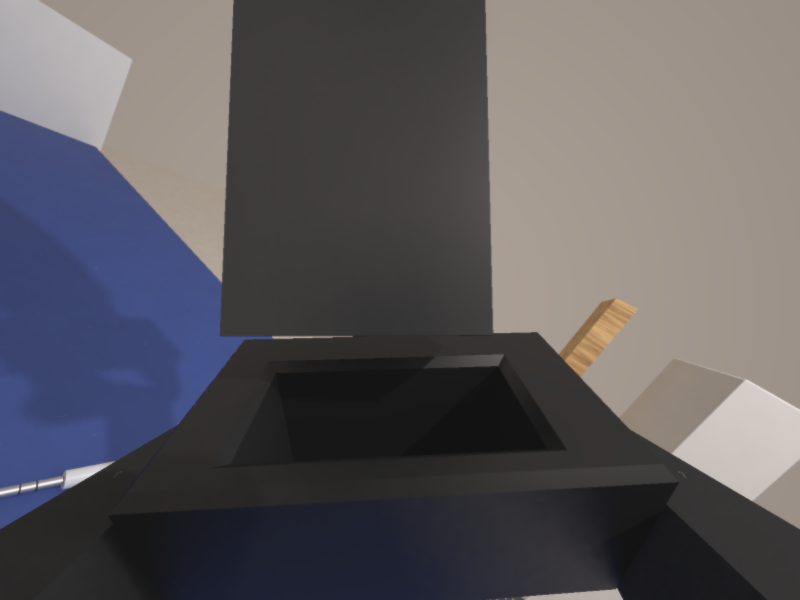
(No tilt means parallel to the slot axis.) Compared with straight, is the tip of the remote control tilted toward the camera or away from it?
The tip is tilted 28° toward the camera.
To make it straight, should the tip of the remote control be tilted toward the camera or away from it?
The tip should be tilted 28° away from the camera.
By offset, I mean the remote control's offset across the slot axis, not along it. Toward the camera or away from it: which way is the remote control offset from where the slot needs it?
Away
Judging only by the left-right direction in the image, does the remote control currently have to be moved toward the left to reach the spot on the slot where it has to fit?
No
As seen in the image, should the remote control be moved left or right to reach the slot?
Right
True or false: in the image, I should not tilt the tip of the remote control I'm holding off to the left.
True
